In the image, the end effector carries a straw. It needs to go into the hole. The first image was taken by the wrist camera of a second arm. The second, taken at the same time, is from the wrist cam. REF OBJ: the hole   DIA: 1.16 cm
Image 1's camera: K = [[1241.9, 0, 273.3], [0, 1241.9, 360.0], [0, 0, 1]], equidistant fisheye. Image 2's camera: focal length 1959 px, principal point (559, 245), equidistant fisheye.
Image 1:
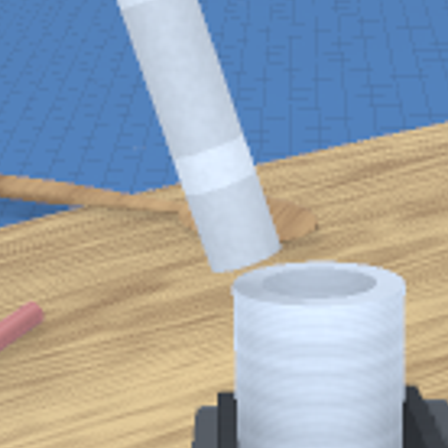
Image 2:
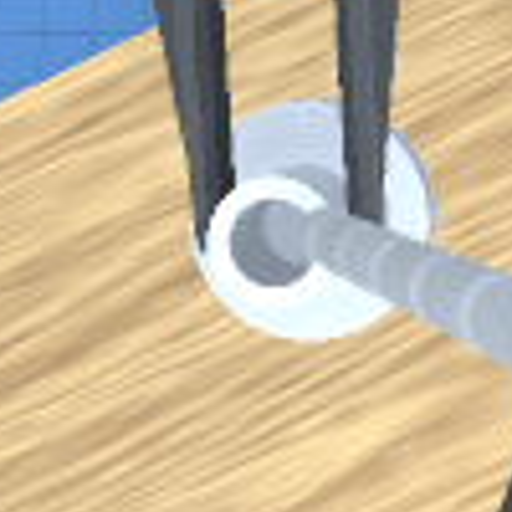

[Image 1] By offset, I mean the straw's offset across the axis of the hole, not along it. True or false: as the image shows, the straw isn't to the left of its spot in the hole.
False
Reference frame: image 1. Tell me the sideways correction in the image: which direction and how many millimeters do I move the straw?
Right, 7.1 mm
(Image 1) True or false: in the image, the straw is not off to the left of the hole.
False
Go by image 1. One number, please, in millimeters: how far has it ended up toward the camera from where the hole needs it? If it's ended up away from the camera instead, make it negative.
+1.1 mm
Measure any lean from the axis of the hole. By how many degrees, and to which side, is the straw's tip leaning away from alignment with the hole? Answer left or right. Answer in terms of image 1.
17 degrees, right
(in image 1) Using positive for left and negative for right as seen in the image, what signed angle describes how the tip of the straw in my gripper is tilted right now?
-17°
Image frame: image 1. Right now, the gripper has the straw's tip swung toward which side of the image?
Right
